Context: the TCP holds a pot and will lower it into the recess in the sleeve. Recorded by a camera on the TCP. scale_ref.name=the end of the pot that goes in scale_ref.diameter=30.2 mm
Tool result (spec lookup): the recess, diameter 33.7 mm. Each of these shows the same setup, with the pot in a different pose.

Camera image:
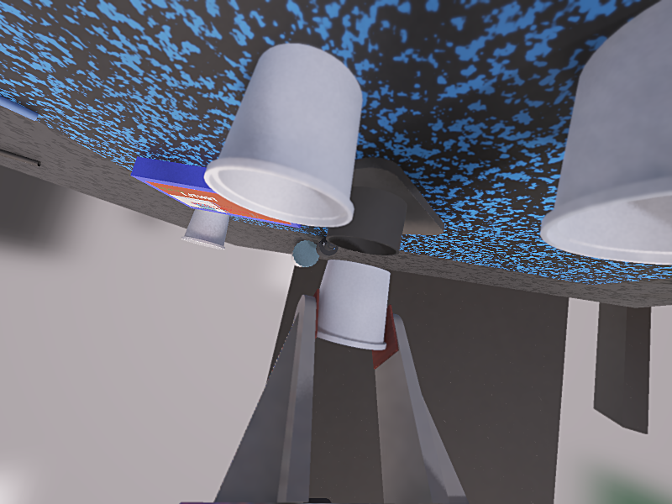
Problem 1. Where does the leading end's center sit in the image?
(358, 267)
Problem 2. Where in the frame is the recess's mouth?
(361, 246)
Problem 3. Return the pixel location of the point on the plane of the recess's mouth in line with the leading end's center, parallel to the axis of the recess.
(363, 246)

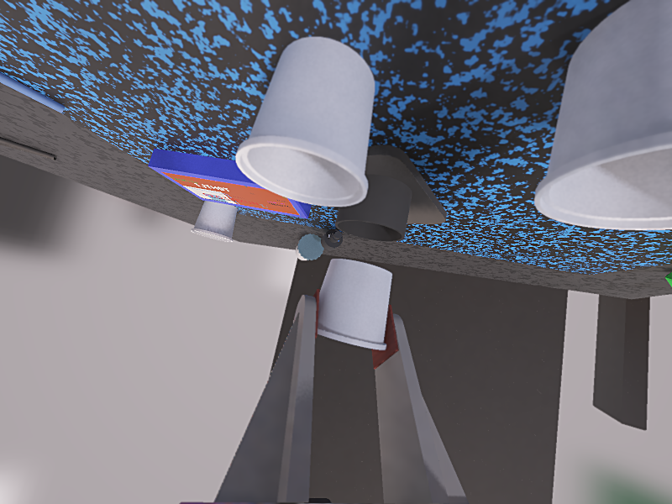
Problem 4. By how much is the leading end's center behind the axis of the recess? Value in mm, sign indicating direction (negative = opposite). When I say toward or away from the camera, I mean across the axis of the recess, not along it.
-7
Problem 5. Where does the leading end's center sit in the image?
(361, 267)
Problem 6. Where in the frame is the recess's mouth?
(369, 231)
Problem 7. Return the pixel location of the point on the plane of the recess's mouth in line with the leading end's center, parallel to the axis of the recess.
(369, 228)

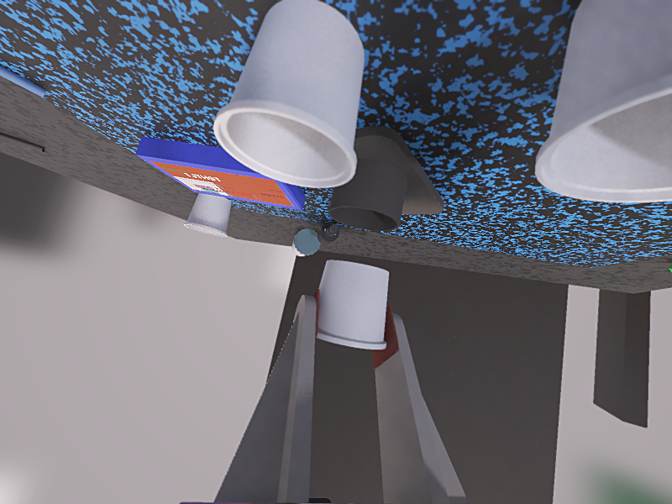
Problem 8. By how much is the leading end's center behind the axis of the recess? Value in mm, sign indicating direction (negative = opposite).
-2
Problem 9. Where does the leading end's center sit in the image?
(357, 267)
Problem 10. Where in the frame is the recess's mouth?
(363, 220)
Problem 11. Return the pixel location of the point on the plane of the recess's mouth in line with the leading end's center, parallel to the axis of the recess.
(366, 219)
